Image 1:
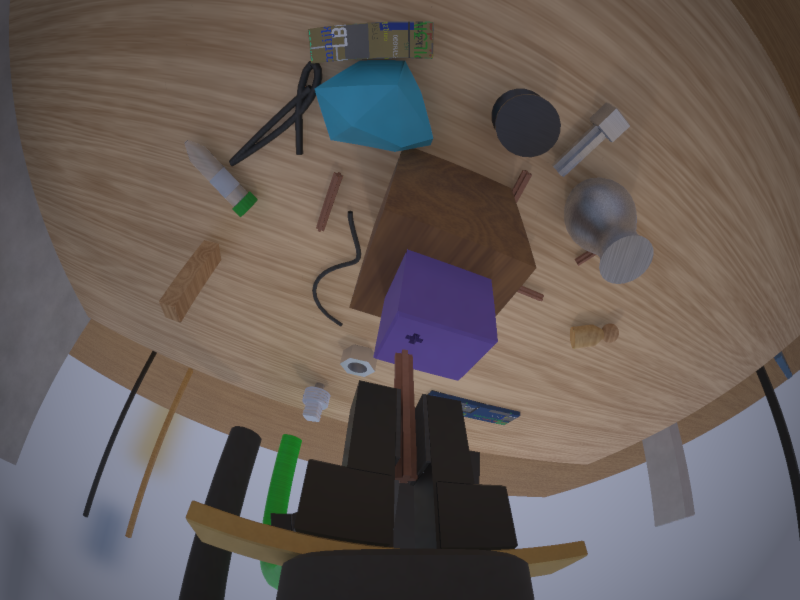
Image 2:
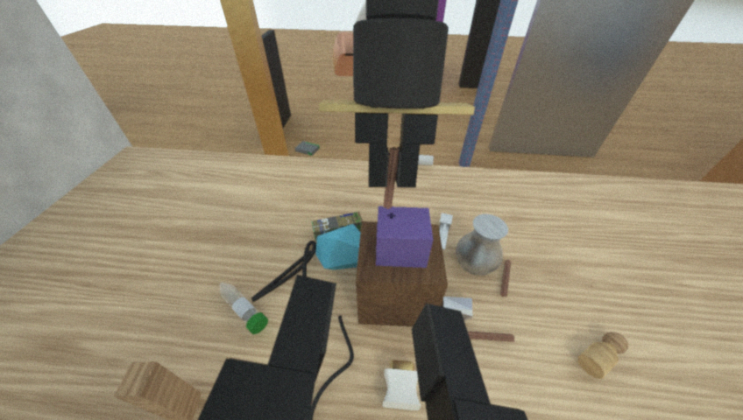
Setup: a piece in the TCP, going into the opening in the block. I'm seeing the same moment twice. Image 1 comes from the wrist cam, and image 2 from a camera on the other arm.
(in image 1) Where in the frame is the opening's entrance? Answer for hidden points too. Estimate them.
x=414, y=338

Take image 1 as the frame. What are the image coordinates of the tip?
x=403, y=355

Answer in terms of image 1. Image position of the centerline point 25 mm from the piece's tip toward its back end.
x=404, y=403

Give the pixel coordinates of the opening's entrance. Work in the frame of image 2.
x=391, y=215

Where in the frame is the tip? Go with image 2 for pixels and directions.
x=387, y=207

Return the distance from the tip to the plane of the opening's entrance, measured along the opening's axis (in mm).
10.6

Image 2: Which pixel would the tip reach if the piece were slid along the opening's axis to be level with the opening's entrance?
x=386, y=215

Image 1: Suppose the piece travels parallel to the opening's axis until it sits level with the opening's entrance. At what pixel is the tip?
x=406, y=335

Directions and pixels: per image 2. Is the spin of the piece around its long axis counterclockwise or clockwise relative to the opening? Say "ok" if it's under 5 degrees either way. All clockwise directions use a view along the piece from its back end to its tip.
counterclockwise

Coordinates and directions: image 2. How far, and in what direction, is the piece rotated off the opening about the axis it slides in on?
9 degrees counterclockwise

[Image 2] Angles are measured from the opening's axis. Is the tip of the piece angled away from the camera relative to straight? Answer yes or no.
no

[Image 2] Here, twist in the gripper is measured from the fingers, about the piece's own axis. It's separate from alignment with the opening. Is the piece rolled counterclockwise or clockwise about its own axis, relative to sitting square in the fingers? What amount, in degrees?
6 degrees counterclockwise

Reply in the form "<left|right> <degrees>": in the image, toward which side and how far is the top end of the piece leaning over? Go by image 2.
right 3

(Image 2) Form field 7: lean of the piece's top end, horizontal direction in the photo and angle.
Right, 3°

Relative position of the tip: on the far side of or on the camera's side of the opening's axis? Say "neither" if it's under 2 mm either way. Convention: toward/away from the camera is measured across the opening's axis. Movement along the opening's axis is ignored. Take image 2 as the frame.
neither

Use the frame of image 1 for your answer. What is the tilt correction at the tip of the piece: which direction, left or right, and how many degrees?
Right, 6°

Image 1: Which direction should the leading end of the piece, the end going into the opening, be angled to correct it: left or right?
right
